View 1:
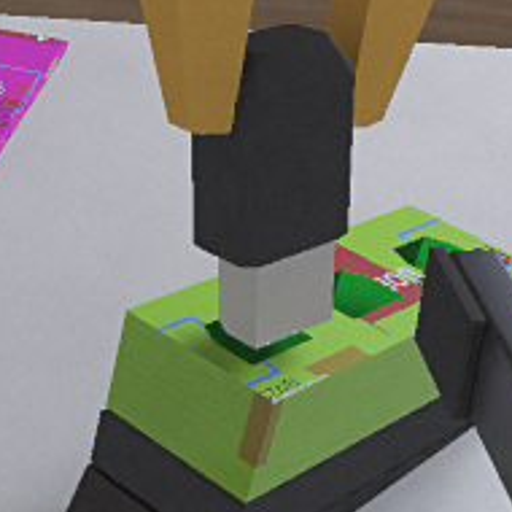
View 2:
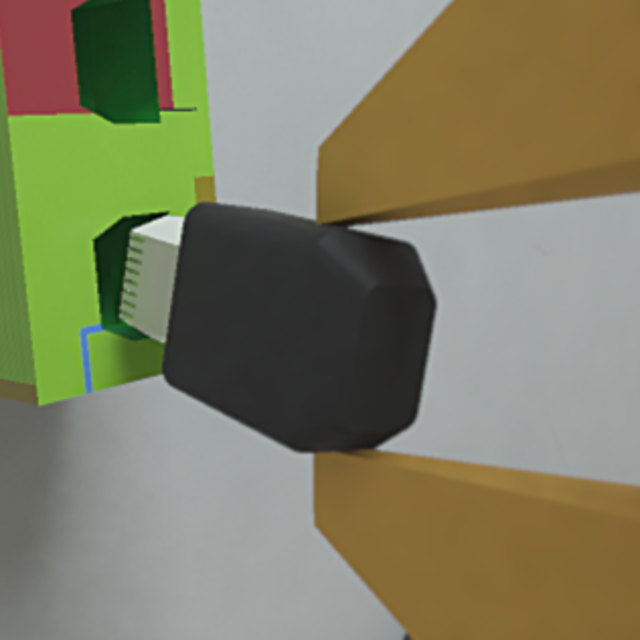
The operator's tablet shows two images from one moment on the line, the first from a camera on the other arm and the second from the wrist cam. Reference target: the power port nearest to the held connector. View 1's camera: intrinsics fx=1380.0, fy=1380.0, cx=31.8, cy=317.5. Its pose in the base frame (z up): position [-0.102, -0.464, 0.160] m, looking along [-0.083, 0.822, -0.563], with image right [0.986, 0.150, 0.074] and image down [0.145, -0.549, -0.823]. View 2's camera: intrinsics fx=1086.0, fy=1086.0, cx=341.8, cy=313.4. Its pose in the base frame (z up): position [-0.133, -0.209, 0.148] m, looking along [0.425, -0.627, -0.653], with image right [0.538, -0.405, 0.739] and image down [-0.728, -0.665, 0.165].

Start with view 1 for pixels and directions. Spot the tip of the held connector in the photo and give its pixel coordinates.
(269, 322)
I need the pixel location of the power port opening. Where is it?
(254, 333)
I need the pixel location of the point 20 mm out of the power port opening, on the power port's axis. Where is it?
(284, 220)
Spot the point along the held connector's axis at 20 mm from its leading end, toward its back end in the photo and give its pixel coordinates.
(271, 202)
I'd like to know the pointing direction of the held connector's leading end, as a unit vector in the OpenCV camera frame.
[0.06, 0.89, 0.45]
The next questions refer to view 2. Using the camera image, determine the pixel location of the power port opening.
(136, 278)
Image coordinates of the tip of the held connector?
(166, 277)
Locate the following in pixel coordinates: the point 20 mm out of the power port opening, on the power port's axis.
(243, 285)
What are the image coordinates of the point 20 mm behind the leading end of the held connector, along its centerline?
(250, 308)
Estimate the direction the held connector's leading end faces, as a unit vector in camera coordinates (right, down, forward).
[-0.60, -0.20, 0.78]
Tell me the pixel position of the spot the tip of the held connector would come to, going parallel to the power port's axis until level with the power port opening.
(149, 276)
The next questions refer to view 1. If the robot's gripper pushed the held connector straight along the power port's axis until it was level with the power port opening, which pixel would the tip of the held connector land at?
(264, 340)
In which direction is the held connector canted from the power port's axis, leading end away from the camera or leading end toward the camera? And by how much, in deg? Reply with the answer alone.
0°
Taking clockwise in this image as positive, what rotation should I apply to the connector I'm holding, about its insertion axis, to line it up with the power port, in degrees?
-11°
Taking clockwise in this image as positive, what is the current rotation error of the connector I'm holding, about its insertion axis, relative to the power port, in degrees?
+11°
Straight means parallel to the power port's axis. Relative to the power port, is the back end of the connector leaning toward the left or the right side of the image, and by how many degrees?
Toward the left side, 13 degrees
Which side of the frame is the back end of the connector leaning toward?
Left
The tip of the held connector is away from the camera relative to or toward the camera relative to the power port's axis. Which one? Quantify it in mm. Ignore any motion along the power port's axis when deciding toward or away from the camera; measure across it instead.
Toward, 1.1 mm
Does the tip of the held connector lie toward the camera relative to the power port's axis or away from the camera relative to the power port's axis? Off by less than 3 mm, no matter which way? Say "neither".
neither
